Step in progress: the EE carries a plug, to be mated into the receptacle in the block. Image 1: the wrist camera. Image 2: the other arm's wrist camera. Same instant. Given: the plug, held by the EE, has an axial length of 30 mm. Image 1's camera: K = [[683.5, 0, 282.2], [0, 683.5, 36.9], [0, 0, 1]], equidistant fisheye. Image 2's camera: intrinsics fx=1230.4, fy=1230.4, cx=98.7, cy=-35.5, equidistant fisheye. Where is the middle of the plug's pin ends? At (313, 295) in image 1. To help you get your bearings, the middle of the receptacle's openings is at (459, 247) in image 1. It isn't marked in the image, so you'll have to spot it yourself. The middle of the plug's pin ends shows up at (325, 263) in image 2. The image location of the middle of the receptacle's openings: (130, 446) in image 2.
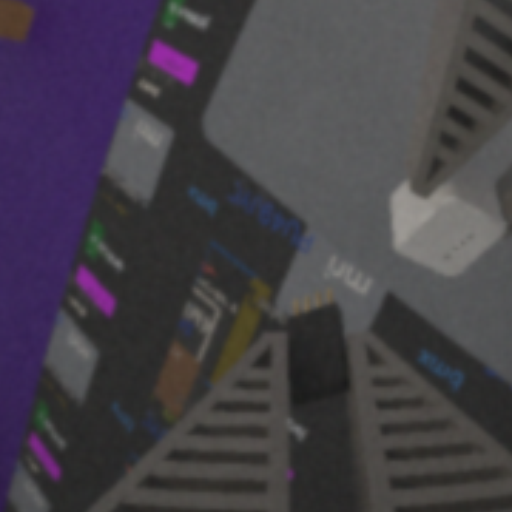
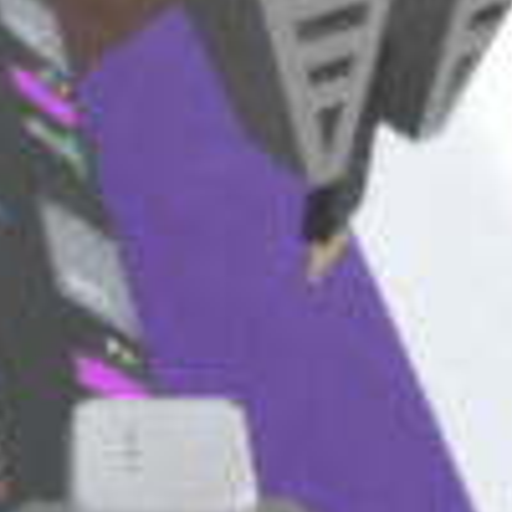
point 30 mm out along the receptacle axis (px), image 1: (478, 353)
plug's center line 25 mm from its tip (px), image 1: (317, 376)
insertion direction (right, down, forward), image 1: [0.07, -0.46, 0.88]
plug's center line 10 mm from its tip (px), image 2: (336, 196)
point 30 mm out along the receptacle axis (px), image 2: (134, 194)
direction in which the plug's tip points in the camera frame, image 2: [-0.04, 0.91, 0.41]
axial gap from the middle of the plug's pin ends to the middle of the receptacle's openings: 9.9 mm
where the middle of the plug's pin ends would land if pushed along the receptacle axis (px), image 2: (319, 333)
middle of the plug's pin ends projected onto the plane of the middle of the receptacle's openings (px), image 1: (314, 263)
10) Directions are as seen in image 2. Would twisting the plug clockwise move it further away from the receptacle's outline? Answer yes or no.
Yes
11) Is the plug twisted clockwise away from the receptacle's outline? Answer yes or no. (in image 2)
Yes
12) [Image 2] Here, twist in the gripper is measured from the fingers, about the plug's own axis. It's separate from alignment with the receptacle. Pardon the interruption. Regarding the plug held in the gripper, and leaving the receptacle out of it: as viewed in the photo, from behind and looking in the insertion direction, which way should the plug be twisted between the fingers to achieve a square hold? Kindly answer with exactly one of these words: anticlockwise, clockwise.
clockwise
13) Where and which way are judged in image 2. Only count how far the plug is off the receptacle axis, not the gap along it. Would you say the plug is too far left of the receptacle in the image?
No
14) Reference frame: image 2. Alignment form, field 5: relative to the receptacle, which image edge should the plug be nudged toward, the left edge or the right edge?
Left edge
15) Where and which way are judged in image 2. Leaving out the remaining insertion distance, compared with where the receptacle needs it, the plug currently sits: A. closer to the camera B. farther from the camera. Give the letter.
B
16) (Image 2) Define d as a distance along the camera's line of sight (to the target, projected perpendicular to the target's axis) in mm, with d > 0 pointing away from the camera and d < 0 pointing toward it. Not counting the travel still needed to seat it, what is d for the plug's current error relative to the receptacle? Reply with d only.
25.7
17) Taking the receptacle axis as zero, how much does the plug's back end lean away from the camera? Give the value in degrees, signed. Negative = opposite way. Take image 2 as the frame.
-10.2
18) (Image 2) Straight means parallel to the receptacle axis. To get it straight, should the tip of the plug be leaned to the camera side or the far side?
Lean it 10.2° to the camera side.
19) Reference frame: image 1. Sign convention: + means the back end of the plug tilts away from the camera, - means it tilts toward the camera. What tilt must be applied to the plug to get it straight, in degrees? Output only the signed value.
+9.4
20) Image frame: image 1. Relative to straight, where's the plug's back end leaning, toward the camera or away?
It's leaning toward the camera.
